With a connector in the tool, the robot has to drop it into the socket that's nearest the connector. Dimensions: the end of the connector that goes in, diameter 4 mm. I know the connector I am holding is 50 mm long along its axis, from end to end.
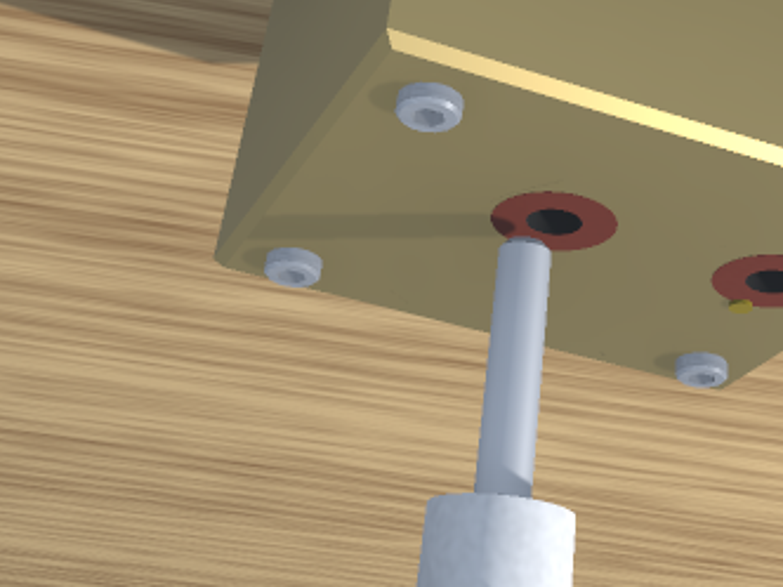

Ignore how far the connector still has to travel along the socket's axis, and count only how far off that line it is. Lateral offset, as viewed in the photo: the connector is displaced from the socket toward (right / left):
Left
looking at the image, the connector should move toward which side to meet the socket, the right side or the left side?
the right side
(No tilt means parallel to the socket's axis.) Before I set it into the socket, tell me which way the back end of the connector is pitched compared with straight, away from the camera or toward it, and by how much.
Away from the camera by 6°
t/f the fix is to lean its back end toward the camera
true
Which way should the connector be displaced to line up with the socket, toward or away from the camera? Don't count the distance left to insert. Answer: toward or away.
toward
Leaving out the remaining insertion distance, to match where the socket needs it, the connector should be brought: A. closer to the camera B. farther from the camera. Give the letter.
A
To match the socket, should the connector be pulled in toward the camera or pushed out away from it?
Pulled in
